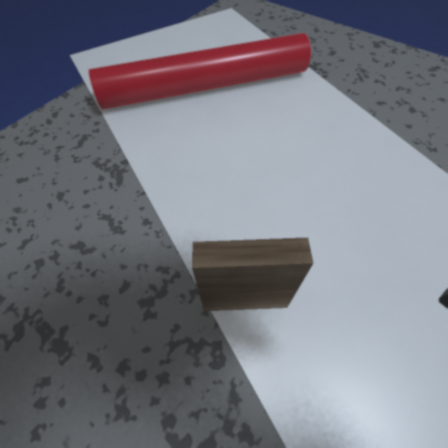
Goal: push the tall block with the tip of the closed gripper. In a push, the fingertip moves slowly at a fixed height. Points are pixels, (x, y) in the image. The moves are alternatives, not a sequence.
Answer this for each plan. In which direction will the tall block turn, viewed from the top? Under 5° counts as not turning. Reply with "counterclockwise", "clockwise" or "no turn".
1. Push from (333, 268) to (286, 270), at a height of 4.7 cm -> no turn
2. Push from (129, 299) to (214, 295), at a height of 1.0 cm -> no turn
